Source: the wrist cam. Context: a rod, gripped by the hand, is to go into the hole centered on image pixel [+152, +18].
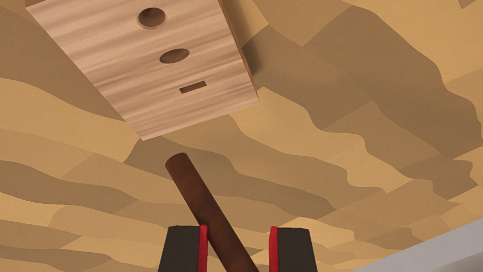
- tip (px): [176, 160]
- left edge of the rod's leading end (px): [165, 166]
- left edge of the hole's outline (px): [138, 20]
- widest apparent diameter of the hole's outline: 27 px
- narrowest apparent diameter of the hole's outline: 19 px
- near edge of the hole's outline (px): [150, 9]
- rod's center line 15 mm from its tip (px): [209, 216]
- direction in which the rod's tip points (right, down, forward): [-0.50, -0.72, 0.47]
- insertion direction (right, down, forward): [-0.20, -0.84, 0.51]
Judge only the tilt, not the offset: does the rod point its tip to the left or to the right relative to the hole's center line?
left
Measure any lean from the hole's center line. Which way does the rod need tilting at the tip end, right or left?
Right
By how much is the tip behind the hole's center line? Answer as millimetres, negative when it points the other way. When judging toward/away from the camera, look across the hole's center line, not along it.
9.7
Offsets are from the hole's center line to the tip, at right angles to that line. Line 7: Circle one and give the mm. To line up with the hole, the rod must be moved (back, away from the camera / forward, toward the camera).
Forward, toward the camera, 9.7 mm
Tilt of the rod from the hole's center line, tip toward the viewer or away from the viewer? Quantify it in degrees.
2° away
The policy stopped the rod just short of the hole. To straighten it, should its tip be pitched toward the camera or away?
Its tip should be pitched toward the camera.
